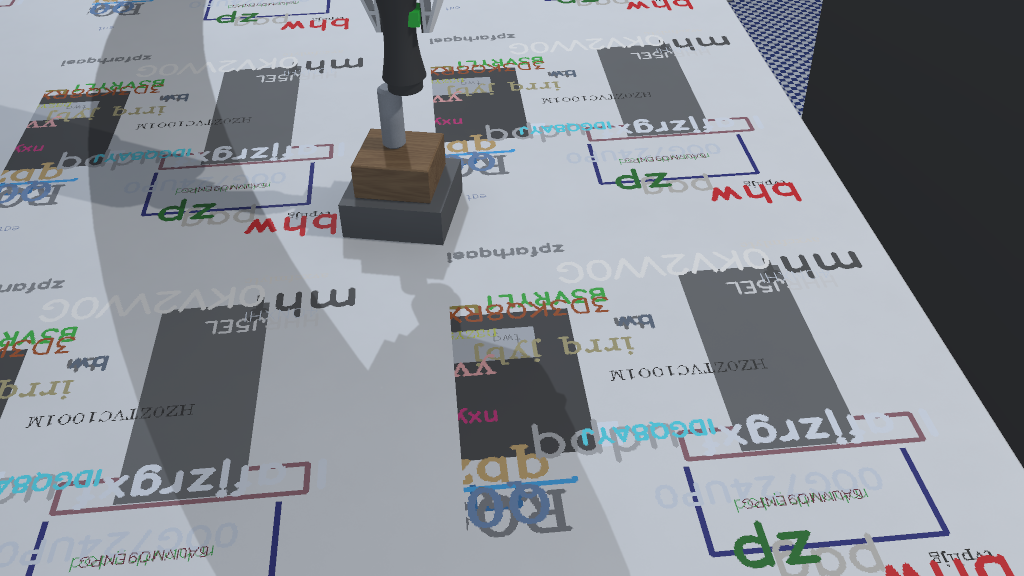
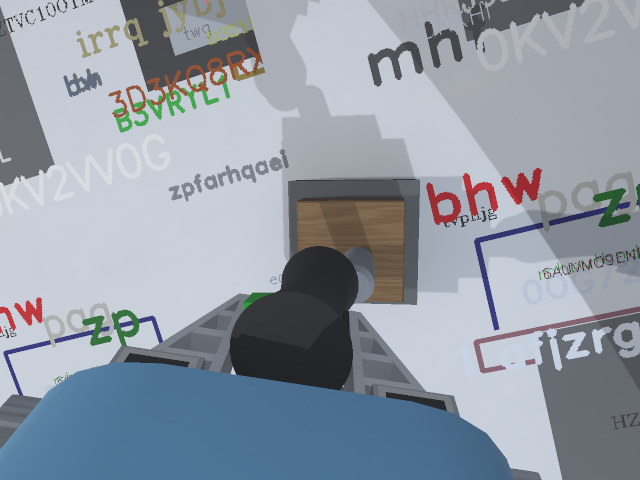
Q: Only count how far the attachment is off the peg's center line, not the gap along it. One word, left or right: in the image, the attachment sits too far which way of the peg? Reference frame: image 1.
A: right

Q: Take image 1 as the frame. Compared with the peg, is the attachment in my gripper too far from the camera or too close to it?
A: It's too close to the camera.

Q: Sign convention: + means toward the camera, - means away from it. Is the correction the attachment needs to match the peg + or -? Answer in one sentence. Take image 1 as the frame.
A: The correction is -.

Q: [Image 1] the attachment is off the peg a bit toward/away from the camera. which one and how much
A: toward, 6 mm
